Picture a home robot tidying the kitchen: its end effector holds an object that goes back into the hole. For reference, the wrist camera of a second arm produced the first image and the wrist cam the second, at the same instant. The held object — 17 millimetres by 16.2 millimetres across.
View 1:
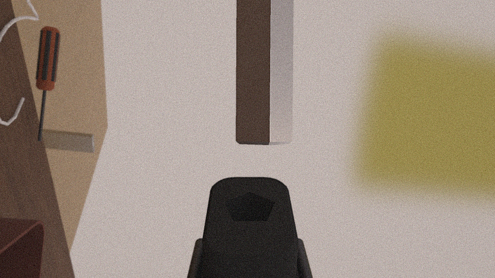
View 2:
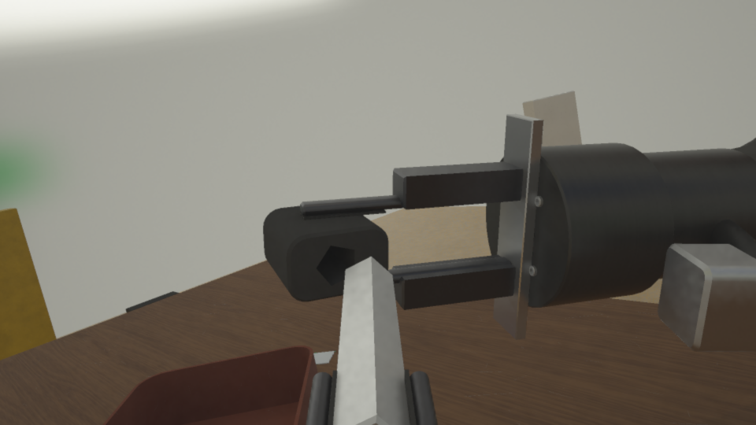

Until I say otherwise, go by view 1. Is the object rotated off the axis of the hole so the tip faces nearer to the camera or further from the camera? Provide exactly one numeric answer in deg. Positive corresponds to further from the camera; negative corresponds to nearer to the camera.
-23
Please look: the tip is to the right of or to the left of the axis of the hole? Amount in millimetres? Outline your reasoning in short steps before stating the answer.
Tip at [262, 143], hole at [249, 207]
Gap along the axis ≈ 24.9 mm
Pushed straight in, it lands at [260, 211]
Its miss has a component of 11.0 px to the right
Scale that way ≈ 3.02 px/mm
Offset = 11.0 / 3.02 = 3.6 mm
Answer: right, 3.6 mm
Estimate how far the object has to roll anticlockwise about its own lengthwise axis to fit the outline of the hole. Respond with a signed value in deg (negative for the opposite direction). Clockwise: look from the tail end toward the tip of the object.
26
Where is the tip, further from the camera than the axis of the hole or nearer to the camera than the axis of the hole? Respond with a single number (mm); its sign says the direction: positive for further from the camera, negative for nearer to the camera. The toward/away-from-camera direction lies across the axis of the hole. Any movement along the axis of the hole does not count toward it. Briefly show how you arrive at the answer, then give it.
View 1: tip at [262, 143], hole at [249, 207]
View 2: tip at [368, 278], hole at [337, 264]
Let g be the gap along the axis, d the offset away from view 1's camera, and s the offset to the right in view 1
s ≈ 3.7 mm
In view 1 it looks 18.7 mm out along the axis: 0.81 g + 0.58 d - 0.01 s = 18.7
In view 2 it looks 11.3 mm out along the axis: 0.49 g - 0.58 d - 0.65 s = 11.3
Solving: g = 25.0 mm, d = -2.5 mm
Answer: -2.5
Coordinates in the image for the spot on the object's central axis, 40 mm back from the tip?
[263, 9]
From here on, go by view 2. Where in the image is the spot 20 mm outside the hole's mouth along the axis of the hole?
[356, 283]
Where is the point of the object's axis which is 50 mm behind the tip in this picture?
[369, 350]
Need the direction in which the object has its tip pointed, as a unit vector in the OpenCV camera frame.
[-0.02, -0.27, 0.96]
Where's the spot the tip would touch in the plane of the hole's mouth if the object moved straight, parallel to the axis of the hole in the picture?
[343, 255]
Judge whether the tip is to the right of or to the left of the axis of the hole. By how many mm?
right, 2.6 mm
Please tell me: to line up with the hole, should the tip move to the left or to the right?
left
